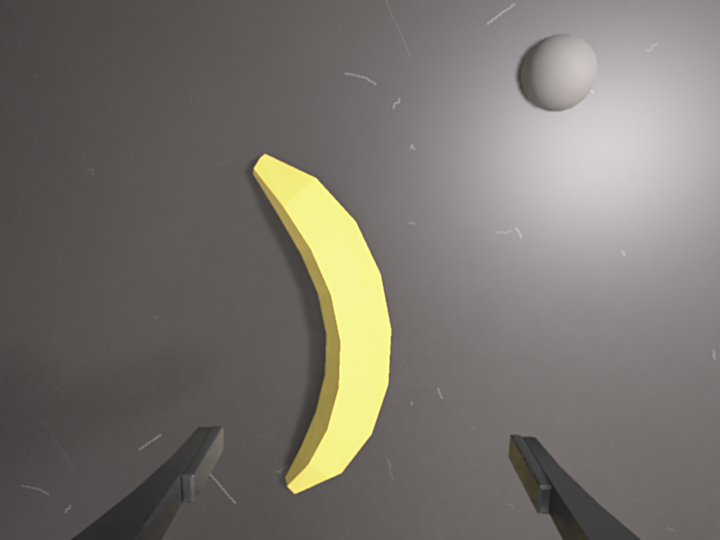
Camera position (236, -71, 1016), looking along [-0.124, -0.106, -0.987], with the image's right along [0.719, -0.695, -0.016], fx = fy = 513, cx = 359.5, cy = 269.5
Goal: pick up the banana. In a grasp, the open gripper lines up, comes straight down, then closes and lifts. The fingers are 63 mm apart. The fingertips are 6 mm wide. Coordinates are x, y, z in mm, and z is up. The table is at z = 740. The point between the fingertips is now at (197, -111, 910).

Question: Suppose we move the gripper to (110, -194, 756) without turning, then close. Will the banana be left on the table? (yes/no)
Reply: yes
